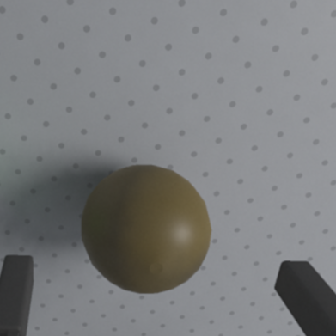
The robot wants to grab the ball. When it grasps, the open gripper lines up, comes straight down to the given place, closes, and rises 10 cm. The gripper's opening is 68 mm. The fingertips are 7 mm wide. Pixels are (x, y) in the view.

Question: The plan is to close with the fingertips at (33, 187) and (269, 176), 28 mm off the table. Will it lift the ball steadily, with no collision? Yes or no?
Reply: No
